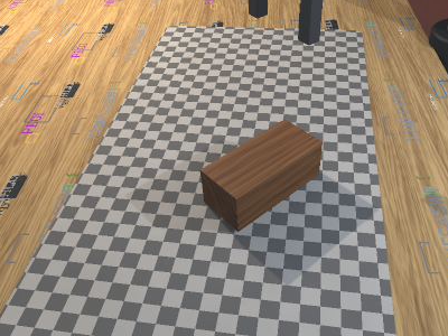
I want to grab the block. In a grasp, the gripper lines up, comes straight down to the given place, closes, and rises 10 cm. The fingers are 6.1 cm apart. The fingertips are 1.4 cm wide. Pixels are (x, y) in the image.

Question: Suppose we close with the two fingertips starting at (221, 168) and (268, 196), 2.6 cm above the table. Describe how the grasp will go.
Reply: It's held firmly, and lifts cleanly.
